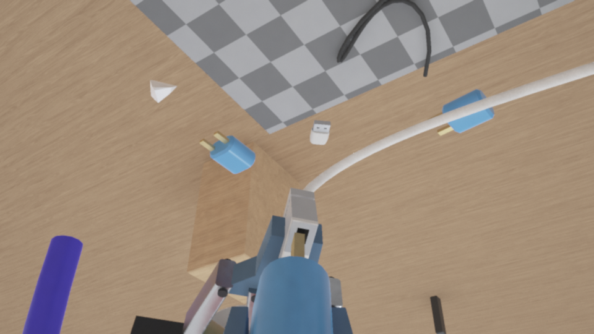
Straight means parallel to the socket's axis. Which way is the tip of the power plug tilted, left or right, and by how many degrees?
Right, 3 degrees

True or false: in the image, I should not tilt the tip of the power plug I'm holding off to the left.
False

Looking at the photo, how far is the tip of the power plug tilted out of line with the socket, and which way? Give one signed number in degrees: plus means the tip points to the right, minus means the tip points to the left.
3°

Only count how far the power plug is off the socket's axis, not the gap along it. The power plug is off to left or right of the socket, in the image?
Left

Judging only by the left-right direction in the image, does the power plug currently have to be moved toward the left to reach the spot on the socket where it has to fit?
No

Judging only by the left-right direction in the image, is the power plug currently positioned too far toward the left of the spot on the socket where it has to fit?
Yes

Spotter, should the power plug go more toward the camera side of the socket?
No

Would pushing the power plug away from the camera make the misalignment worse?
No
